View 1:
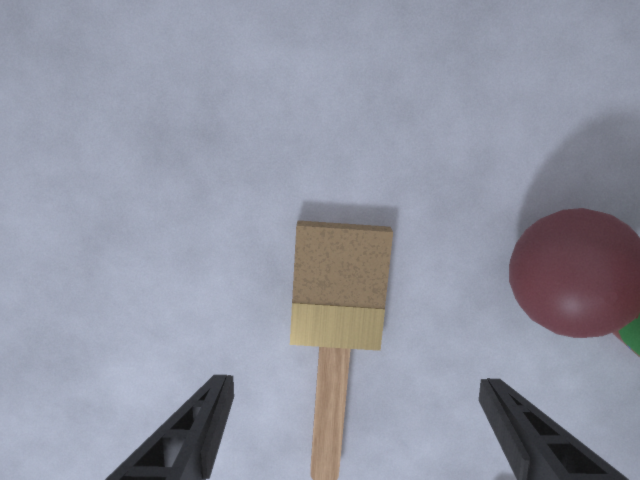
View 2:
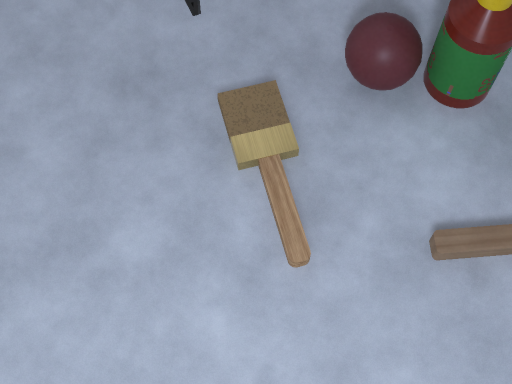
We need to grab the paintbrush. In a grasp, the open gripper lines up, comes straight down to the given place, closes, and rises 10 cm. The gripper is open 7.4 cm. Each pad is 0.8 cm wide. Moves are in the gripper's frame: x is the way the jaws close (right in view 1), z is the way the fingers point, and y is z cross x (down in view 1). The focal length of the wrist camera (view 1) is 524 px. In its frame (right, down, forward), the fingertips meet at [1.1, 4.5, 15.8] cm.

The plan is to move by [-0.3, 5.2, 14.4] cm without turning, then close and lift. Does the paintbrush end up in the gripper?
Yes.

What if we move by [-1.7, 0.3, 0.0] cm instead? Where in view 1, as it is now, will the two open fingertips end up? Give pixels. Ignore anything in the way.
[177, 393] and [421, 396]

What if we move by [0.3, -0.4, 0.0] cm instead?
[243, 373] and [489, 377]

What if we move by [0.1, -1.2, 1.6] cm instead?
[242, 327] and [470, 330]

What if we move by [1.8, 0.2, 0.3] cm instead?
[295, 387] and [535, 391]
